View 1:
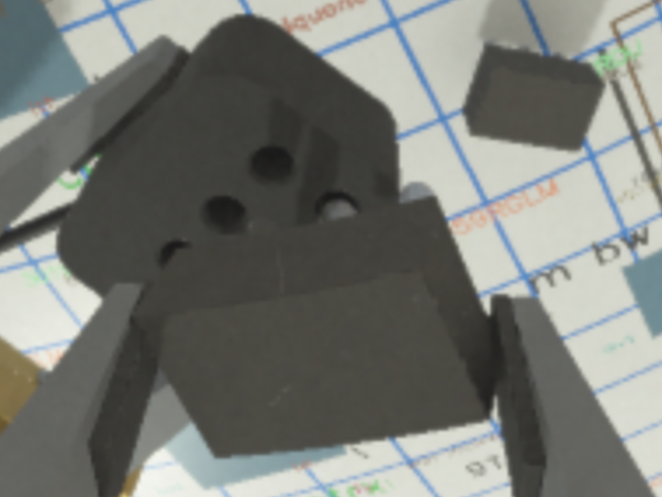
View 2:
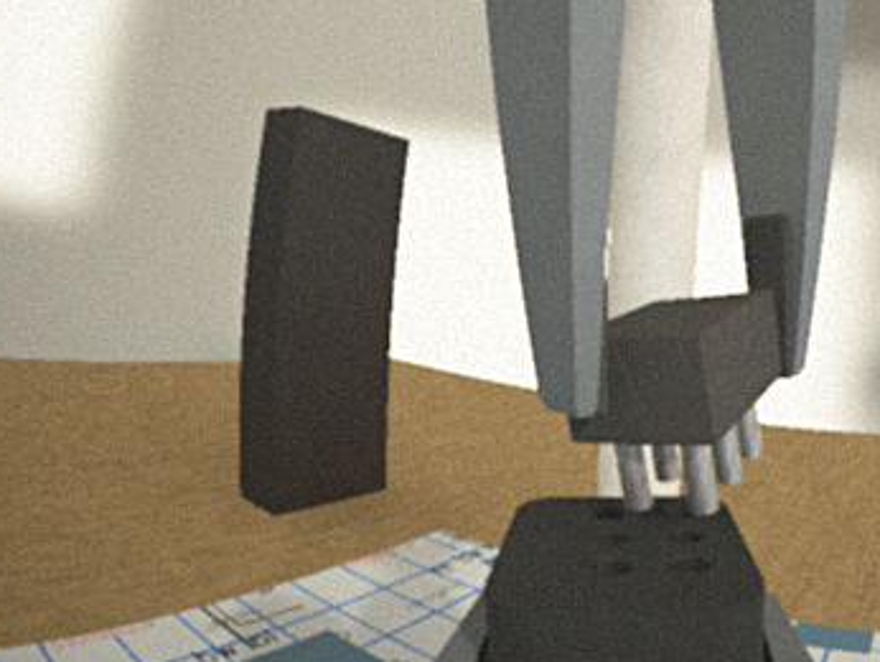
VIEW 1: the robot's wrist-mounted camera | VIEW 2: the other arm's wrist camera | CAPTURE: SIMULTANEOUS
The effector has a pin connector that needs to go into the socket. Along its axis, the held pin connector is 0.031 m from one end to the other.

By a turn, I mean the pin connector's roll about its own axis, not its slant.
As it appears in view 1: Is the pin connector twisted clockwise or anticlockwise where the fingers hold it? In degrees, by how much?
22° anticlockwise
